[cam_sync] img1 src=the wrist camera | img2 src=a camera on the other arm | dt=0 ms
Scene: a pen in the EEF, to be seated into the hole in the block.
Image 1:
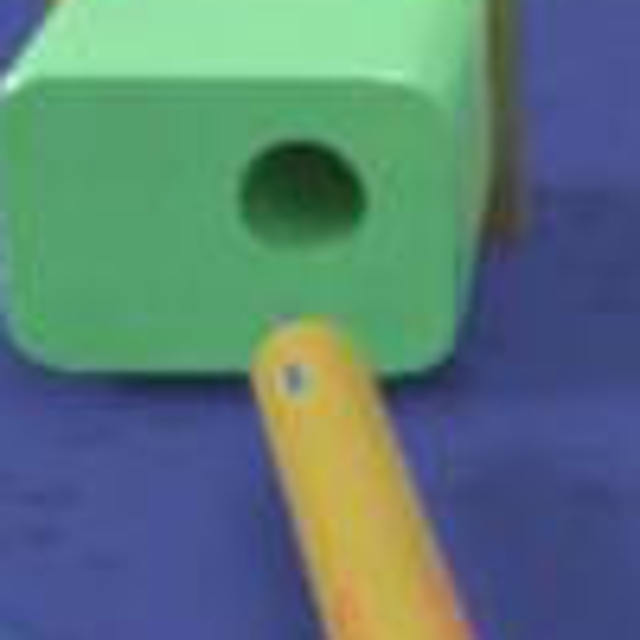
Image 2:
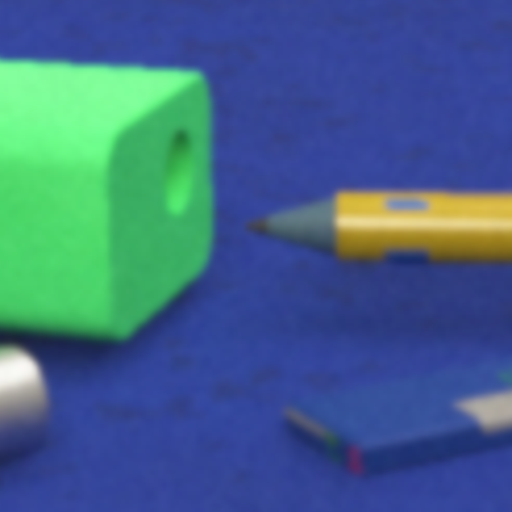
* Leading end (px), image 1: (290, 315)
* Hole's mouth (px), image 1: (302, 200)
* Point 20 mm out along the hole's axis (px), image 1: (266, 299)
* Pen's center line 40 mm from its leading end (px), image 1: (372, 558)
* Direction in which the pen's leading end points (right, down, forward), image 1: [-0.22, -0.42, 0.88]
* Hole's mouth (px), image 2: (179, 171)
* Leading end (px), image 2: (246, 226)
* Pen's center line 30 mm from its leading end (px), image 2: (500, 229)
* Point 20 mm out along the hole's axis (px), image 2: (338, 183)
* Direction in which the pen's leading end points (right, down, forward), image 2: [-0.98, 0.00, 0.21]
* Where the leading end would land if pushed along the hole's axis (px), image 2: (179, 220)
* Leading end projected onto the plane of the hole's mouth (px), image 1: (304, 273)
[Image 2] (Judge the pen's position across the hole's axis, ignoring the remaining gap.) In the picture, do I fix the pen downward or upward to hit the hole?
Fix it upward in the picture.
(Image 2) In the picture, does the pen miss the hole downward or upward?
It misses downward in the picture.
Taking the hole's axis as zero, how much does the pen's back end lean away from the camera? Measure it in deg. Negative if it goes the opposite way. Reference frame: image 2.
15
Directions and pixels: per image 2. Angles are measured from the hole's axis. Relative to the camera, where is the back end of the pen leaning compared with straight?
Away from the camera
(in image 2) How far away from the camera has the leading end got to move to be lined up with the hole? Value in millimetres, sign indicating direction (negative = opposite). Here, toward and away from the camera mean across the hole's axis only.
-1.6
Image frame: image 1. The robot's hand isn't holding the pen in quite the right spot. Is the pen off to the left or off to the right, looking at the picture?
It's off to the right.
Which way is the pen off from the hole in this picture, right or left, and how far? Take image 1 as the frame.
Right, 2.0 mm
